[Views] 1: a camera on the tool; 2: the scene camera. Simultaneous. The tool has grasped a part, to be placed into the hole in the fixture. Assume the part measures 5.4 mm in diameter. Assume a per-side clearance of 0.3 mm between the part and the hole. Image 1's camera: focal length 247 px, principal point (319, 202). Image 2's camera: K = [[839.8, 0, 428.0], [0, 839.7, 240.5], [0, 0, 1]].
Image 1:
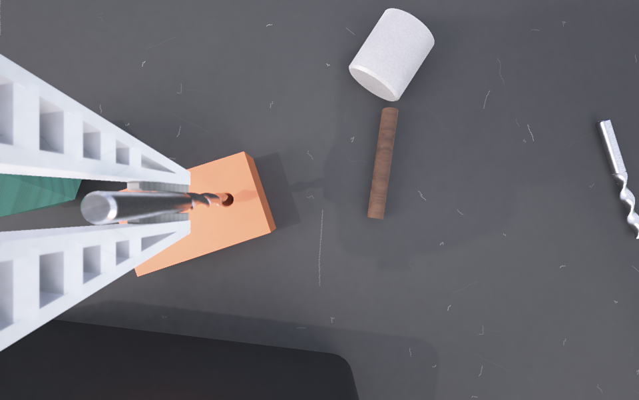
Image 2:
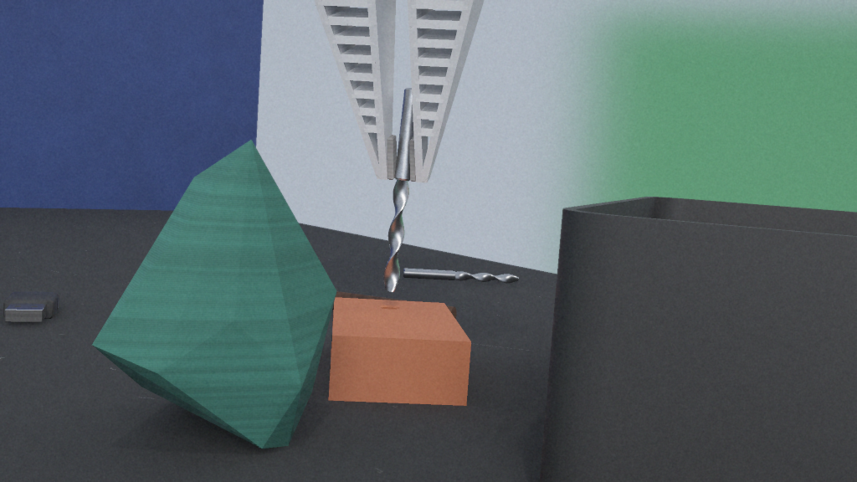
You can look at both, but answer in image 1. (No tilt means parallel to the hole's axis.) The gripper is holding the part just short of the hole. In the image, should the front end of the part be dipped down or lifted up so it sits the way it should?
down
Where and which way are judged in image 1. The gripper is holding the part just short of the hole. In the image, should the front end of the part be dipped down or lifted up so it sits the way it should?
down
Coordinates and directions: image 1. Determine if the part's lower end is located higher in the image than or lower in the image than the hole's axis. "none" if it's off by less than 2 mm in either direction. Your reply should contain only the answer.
none
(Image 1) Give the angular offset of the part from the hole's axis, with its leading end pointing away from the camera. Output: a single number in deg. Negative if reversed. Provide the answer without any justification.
3
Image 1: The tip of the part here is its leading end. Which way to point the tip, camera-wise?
Toward the camera.
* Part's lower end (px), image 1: (222, 199)
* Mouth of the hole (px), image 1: (226, 199)
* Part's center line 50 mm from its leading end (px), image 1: (155, 203)
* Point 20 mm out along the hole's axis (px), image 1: (208, 198)
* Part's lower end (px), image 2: (389, 290)
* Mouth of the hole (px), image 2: (388, 307)
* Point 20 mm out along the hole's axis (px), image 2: (392, 247)
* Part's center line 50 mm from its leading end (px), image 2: (407, 139)
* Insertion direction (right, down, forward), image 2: [-0.07, 0.99, 0.09]
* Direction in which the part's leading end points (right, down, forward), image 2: [-0.11, 0.99, 0.05]
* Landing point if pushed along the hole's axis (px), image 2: (388, 307)
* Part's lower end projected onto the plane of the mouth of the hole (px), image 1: (226, 199)
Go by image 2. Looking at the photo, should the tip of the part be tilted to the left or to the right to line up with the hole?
To the right.
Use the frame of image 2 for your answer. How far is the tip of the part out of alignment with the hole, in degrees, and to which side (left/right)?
3 degrees, left
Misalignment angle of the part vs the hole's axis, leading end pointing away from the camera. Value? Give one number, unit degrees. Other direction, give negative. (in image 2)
-2
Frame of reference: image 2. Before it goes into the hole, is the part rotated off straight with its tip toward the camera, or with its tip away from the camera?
It's rotated with its tip toward the camera.
